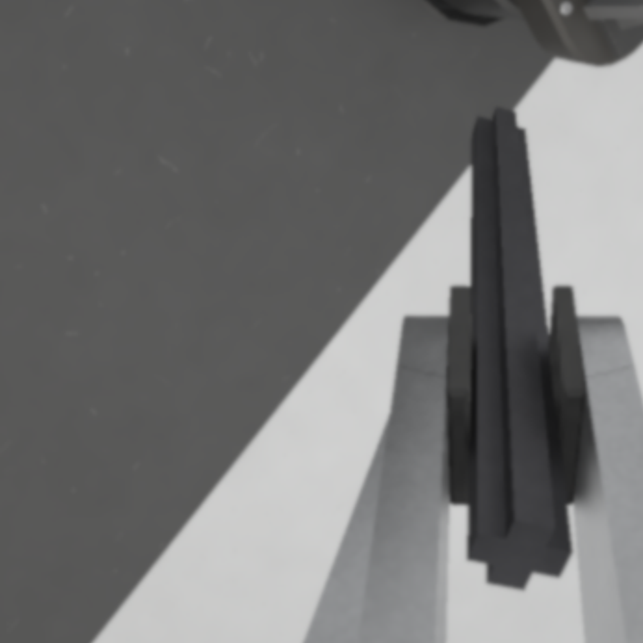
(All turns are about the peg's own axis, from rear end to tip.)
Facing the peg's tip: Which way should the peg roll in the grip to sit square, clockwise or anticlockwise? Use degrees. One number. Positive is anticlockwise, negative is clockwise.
-16

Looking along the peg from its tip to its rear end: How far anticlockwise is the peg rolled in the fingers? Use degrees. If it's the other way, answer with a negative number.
16

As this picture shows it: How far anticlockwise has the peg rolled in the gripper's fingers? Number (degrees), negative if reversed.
-16

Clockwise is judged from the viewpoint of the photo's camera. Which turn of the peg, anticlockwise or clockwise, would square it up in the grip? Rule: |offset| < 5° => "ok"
Anticlockwise
